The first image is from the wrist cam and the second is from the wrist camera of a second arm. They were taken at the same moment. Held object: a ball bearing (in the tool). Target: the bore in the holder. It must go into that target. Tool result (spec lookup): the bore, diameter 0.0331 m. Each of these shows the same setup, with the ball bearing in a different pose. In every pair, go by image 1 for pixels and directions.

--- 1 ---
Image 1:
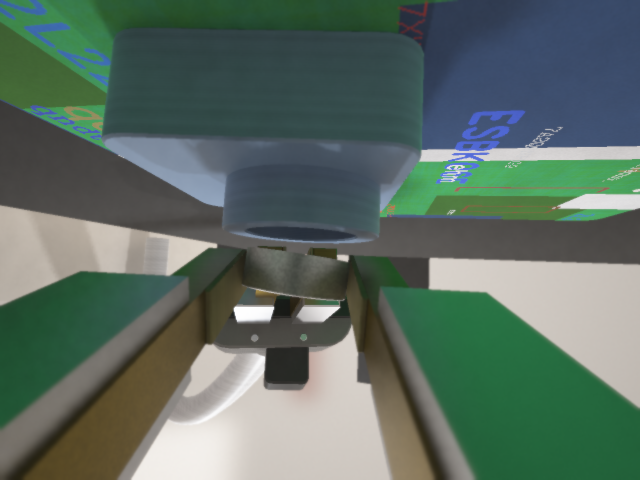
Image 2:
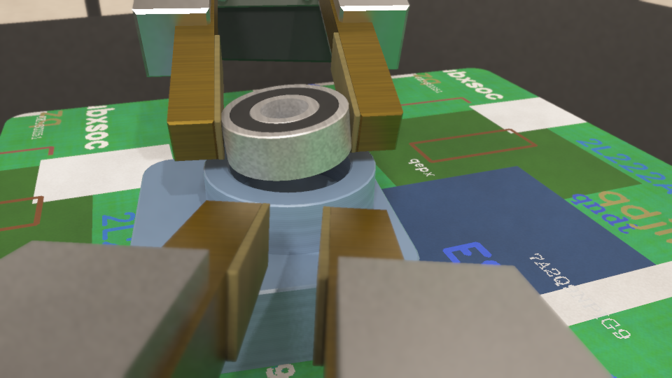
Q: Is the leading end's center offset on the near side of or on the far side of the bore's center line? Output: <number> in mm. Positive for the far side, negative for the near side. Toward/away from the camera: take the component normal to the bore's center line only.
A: 4.2
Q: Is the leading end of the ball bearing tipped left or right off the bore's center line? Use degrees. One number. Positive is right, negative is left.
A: 6
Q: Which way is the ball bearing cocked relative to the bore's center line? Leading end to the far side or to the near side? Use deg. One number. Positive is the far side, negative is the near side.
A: -2
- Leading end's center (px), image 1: (299, 255)
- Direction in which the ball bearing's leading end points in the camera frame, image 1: [0.15, -0.99, 0.08]

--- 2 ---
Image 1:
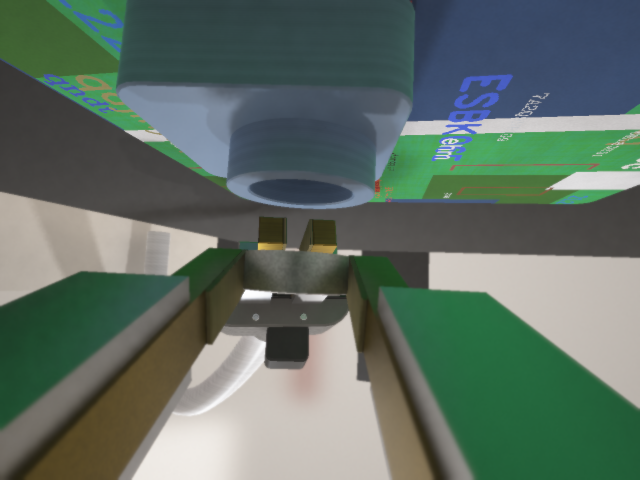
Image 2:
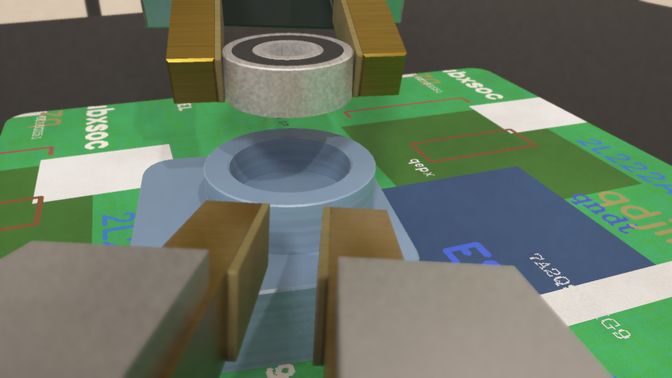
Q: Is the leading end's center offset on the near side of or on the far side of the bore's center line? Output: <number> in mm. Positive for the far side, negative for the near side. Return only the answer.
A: 0.0
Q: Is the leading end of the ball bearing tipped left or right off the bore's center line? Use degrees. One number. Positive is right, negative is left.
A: 0
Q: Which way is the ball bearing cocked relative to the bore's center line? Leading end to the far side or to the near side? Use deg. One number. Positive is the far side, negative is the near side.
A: 0
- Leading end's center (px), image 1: (297, 254)
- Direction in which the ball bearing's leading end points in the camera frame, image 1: [0.05, -0.99, 0.11]

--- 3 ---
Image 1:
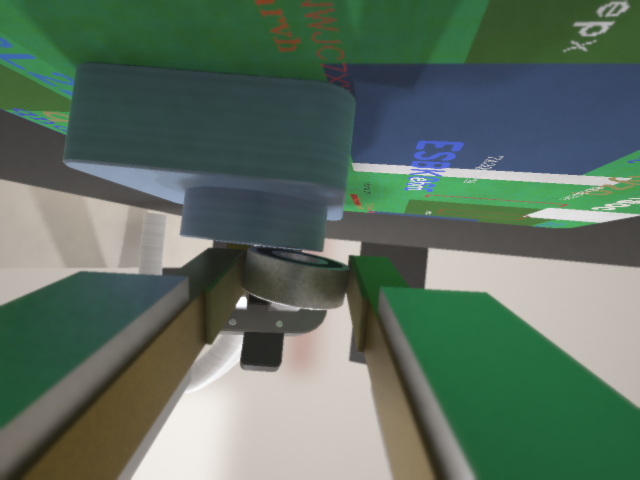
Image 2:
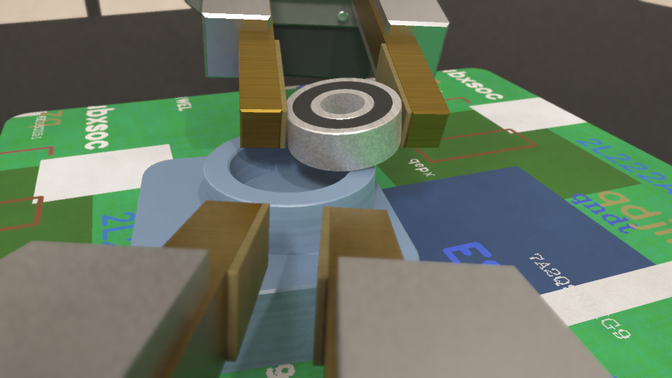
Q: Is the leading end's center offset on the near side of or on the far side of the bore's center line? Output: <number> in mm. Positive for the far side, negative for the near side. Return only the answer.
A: -9.5
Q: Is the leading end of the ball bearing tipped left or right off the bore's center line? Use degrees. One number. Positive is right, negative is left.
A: 5
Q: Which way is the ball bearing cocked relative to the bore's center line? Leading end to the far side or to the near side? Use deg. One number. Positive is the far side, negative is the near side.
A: -7
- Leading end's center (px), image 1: (300, 257)
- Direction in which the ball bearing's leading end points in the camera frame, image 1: [0.20, -0.98, -0.06]

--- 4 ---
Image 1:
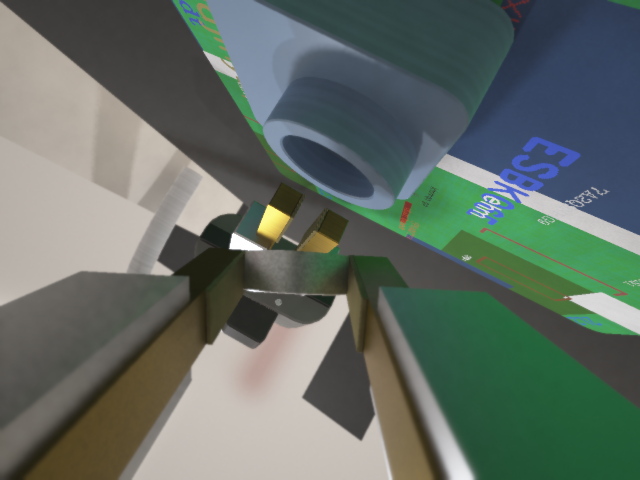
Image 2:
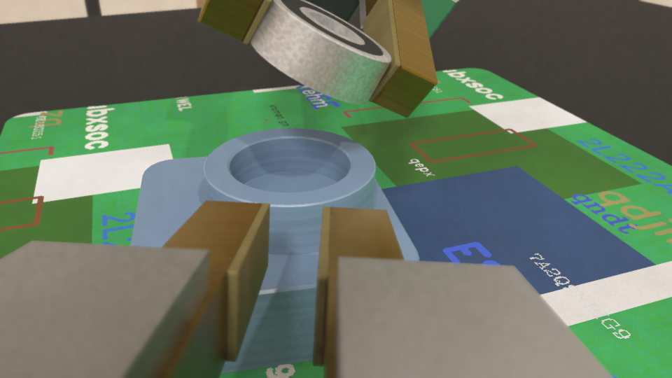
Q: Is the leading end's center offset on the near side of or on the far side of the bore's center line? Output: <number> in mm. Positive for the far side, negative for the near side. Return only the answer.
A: 3.4
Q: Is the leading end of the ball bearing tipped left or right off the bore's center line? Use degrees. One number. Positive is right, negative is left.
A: -27
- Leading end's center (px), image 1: (297, 254)
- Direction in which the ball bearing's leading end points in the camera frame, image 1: [0.05, -0.99, 0.11]

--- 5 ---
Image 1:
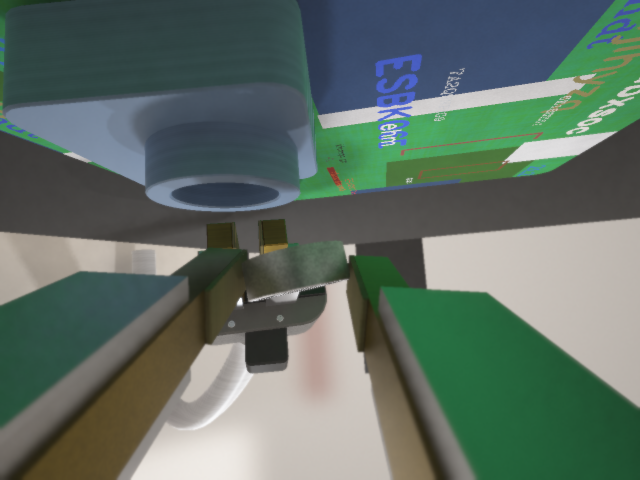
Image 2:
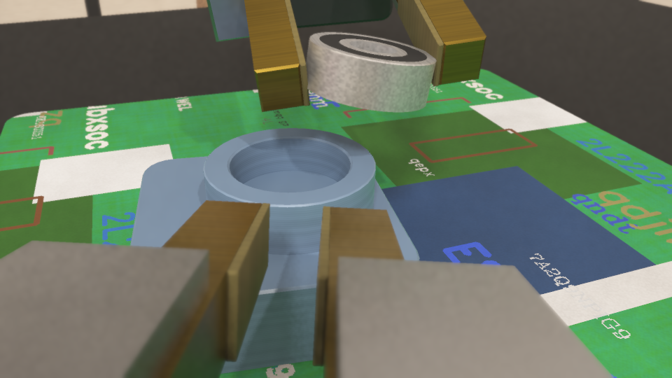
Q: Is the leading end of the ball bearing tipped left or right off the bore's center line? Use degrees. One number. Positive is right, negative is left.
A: -8
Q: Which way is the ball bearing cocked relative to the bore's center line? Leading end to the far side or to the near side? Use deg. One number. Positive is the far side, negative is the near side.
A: 4
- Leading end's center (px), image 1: (292, 254)
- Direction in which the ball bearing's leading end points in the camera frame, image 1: [-0.22, -0.96, 0.15]

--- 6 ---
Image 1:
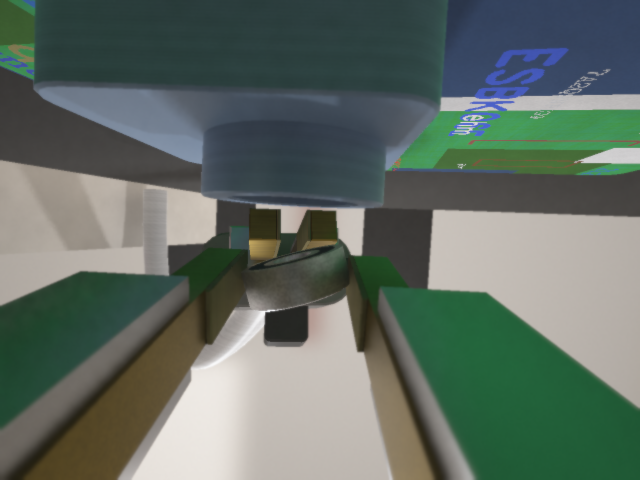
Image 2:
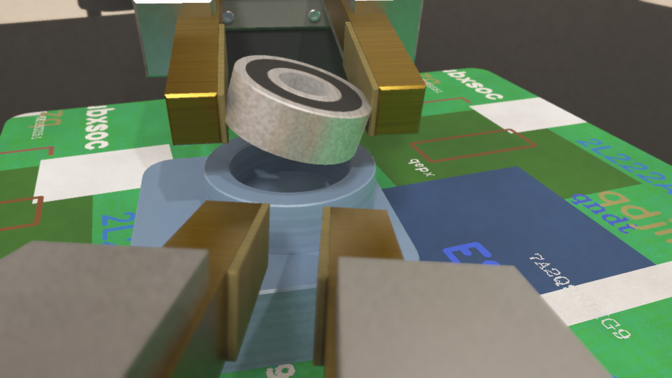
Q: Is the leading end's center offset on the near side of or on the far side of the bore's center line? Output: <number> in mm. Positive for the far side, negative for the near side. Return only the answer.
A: 15.4
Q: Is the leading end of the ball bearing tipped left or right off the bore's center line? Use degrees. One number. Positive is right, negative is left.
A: -17
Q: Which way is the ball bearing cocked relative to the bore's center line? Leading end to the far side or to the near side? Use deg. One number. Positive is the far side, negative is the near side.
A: 0
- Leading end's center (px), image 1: (292, 257)
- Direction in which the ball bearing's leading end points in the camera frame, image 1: [-0.24, -0.97, -0.07]
